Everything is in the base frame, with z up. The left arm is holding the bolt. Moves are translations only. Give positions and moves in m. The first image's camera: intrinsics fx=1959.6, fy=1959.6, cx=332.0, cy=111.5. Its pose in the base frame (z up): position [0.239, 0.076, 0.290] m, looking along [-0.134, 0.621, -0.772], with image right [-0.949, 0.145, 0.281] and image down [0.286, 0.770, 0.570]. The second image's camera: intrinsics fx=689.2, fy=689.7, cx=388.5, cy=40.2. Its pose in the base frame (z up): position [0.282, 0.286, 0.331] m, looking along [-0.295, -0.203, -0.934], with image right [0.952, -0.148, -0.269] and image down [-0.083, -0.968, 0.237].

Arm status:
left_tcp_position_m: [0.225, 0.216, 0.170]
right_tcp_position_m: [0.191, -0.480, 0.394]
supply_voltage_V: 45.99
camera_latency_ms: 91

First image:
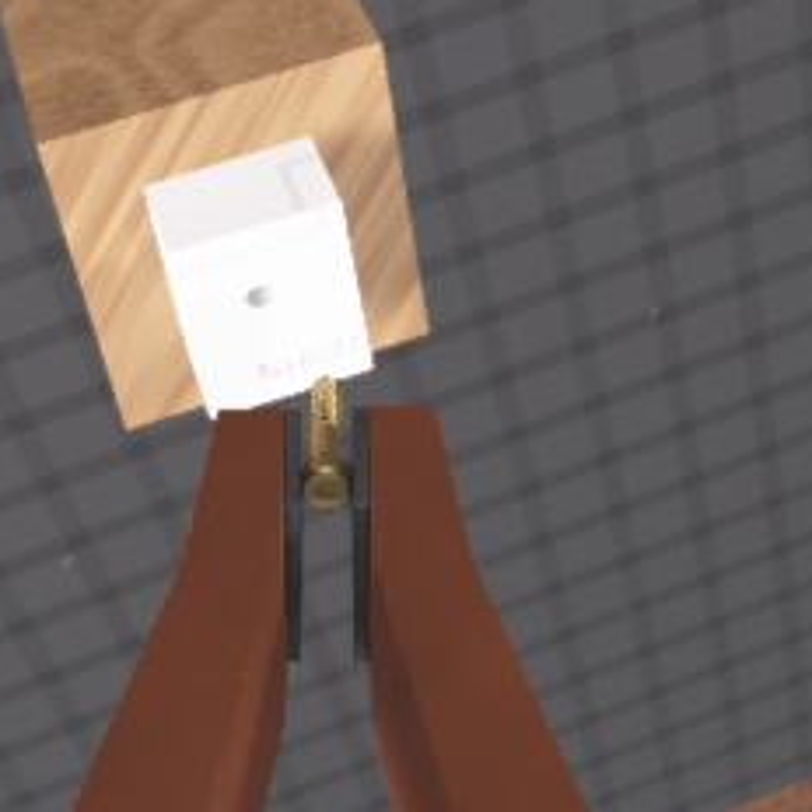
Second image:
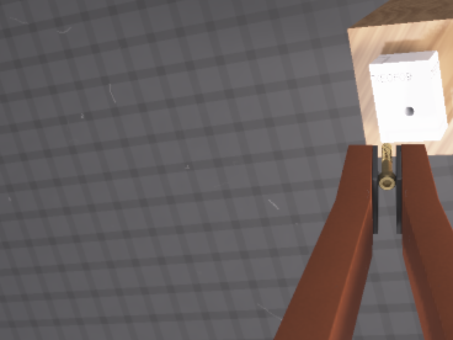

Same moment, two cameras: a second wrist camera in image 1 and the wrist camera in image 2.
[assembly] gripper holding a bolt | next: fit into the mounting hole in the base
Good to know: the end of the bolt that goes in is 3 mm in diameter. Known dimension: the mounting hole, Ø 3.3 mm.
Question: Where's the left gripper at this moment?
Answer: [0.225, 0.216, 0.170]
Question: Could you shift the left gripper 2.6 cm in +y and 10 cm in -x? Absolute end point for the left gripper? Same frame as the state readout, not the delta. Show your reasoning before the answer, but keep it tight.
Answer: Now at [0.225, 0.216, 0.170]
Move by [-0.100, 0.026, 0.000]
x: 0.225 - 0.100 = 0.125
y: 0.216 + 0.026 = 0.242
z: 0.170 + 0.000 = 0.170
Final answer: [0.125, 0.242, 0.170]
